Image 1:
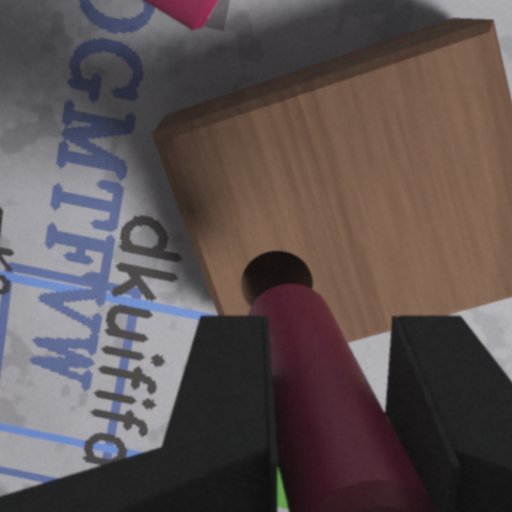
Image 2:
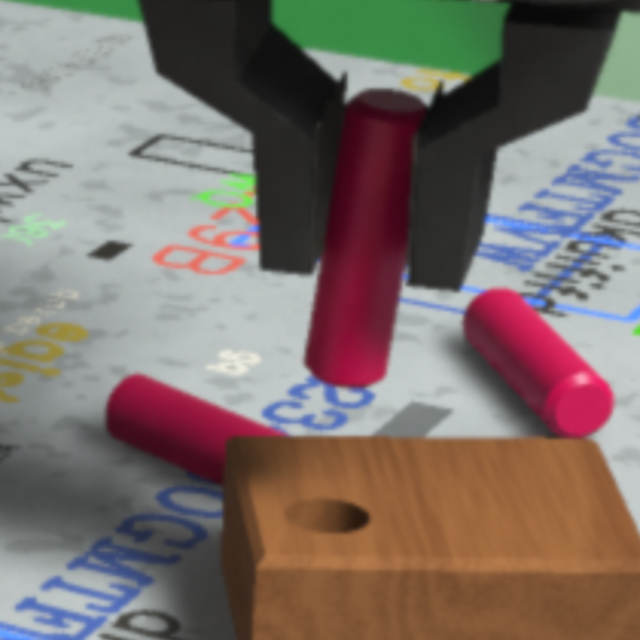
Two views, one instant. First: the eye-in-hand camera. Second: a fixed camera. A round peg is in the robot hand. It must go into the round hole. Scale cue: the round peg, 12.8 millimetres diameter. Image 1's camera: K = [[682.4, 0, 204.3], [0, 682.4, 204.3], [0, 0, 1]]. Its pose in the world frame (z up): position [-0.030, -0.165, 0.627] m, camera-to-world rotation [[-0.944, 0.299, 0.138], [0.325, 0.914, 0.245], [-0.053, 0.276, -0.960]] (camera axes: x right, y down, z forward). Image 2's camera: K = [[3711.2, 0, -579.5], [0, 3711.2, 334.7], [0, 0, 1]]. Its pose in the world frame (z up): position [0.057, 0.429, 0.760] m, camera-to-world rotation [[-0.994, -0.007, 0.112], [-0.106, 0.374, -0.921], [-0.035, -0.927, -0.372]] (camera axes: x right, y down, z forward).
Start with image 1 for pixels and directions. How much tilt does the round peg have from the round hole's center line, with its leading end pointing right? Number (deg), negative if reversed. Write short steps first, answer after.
Leading end at [287, 319]
30 mm back along its center line: [332, 440]
If it were straight, that would be at [304, 440]
The difference has a component of 27.7 px right
At about 9.27 px/mm, that's 27.7 / 9.27 = 3.0 mm
Its back end leans asin(3.0 / 30) = 6° that way, so its leading end points left
Final answer: -6

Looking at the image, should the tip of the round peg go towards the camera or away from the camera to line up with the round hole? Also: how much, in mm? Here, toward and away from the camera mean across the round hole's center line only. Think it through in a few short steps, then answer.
Image 1: leading end at [287, 319], round hole at [276, 284]
Image 2: leading end at [343, 375], round hole at [327, 516]
Let g be the gap along the axis, d the offset away from image 1's camera, and s the offset to the right in image 1
s ≈ 0.9 mm
In image 1 it looks 5.4 mm out along the axis: 0.39 g + 0.92 d - 0.01 s = 5.4
In image 2 it looks 22.1 mm out along the axis: 0.91 g - 0.41 d - 0.02 s = 22.1
Solving: g = 22.6 mm, d = -3.7 mm
Final answer: 3.7 mm away

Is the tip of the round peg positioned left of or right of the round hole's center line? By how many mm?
0.9 mm right
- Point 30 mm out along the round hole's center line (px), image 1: [287, 366]
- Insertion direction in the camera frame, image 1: [0.05, -0.28, 0.96]
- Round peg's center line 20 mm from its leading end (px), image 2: [363, 258]
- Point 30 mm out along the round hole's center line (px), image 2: [338, 340]
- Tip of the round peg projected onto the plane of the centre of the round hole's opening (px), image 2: [335, 507]
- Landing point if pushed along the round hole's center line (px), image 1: [279, 265]
